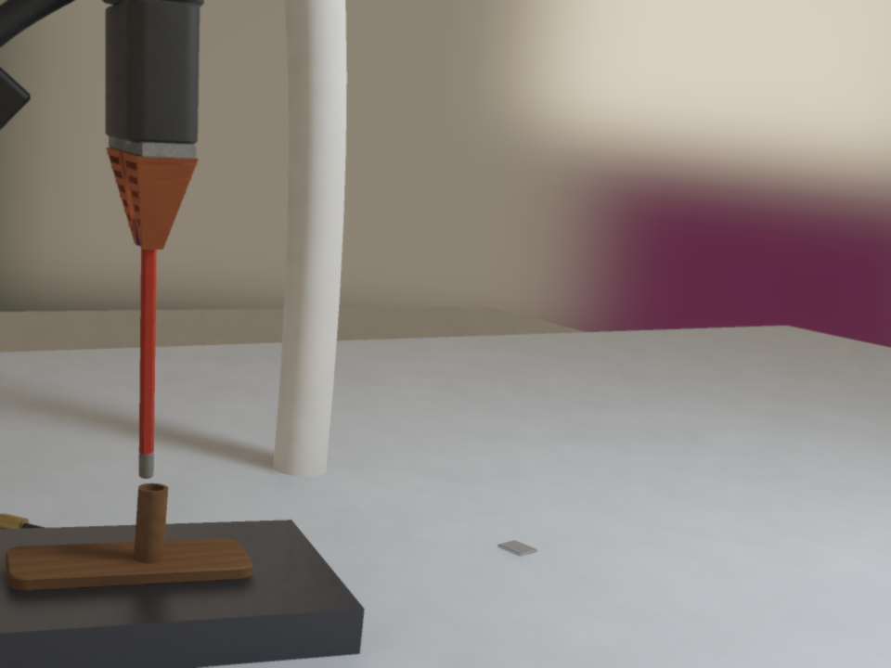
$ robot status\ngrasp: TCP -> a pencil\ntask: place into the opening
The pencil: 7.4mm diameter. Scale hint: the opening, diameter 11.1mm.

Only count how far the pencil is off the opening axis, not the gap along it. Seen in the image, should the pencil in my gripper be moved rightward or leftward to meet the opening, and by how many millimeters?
Rightward, 4 mm

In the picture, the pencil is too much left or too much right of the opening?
Too much left

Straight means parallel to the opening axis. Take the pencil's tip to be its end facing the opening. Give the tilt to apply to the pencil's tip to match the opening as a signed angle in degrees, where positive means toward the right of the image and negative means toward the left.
-3°

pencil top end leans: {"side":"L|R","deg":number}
{"side":"L","deg":3}
